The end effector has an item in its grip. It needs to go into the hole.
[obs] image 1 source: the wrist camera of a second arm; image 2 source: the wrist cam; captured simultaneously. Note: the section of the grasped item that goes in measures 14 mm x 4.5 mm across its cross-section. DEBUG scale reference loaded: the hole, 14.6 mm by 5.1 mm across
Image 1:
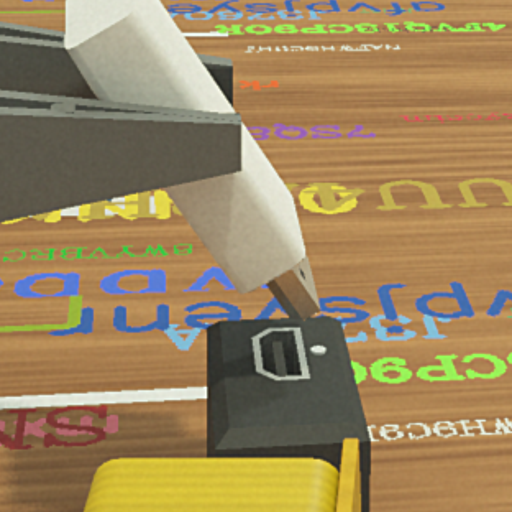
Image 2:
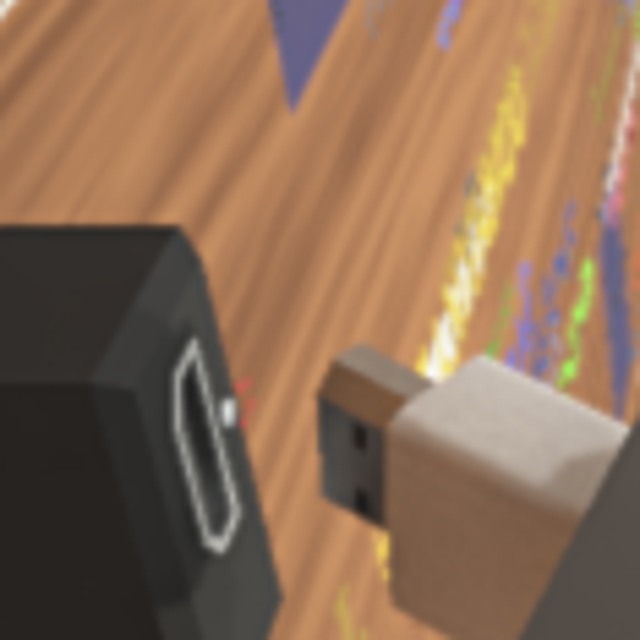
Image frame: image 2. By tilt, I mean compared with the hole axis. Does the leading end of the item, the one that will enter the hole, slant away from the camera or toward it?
away
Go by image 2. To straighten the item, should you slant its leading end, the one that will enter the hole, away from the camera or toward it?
toward
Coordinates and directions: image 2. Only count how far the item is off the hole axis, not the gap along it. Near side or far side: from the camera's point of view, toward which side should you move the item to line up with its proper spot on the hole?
Near side
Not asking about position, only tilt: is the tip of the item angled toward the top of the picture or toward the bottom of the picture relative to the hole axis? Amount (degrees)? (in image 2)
Up, 25°
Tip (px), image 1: (301, 292)
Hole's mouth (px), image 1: (279, 353)
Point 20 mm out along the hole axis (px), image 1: (280, 217)
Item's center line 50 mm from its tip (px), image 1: (101, 7)
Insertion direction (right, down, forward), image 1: [-0.04, 0.96, 0.26]
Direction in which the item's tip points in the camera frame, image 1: [0.45, 0.77, 0.44]
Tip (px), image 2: (337, 430)
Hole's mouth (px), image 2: (203, 457)
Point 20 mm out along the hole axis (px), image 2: (483, 452)
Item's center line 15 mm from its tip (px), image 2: (499, 515)
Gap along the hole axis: 0.0089 m
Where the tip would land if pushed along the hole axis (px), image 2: (214, 432)
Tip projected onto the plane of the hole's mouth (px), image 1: (300, 352)
